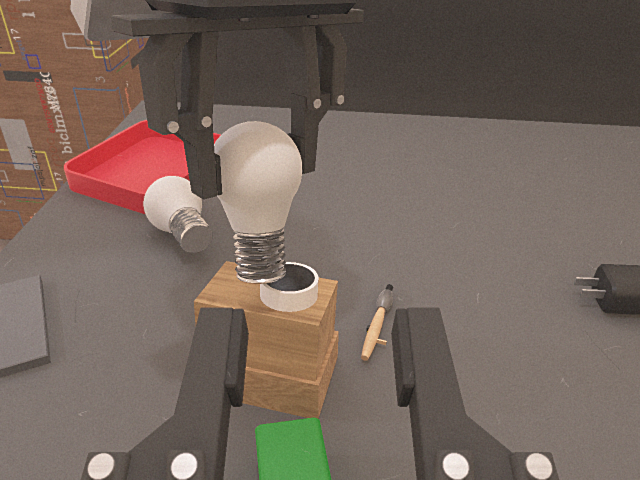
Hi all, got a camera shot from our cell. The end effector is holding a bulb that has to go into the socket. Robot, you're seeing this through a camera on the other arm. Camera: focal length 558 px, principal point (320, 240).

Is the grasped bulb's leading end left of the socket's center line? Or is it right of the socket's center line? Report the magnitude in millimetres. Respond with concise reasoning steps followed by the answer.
Leading end at (261, 275), socket at (289, 277)
Gap along the axis ≈ 6.5 mm
Pushed straight in, it lands at (261, 286)
Its miss has a component of 28.1 px left
Scale that way ≈ 1.92 px/mm
Offset = 28.1 / 1.92 = 14.6 mm
Final answer: 14.6 mm left
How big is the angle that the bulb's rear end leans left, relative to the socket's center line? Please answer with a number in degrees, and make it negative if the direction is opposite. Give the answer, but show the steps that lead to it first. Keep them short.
Leading end at (261, 275)
50 mm back along its center line: (255, 178)
If it were straight, that would be at (260, 185)
The difference has a component of 5.4 px left
At about 2.11 px/mm, that's 5.4 / 2.11 = 2.6 mm
Its rear end leans asin(2.6 / 50) = 3° that way, so its leading end points right
Final answer: 3
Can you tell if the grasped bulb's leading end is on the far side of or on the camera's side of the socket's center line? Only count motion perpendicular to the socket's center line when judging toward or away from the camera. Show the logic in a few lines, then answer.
Leading end at (261, 275), socket at (289, 277)
Gap along the axis ≈ 6.5 mm
Pushed straight in, it lands at (261, 286)
Its miss has a component of 9.3 px towards the camera
Scale that way ≈ 1.04 px/mm
Offset = 9.3 / 1.04 = 8.9 mm
Final answer: Camera's side
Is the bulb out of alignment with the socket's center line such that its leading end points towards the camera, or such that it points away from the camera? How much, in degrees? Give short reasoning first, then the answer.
If it were straight, the bulb would be seen about 58° from end-on
It's seen about 70° from end-on
Its rear end leans 70 - 58 = 12° away from the camera, so its leading end points towards the camera
Final answer: 12° towards
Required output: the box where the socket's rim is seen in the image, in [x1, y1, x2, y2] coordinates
[263, 263, 314, 291]
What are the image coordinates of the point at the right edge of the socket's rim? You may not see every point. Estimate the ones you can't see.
(314, 277)
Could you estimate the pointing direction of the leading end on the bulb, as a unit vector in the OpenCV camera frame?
[0.02, 0.96, 0.28]
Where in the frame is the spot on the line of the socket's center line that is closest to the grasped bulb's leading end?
(289, 266)
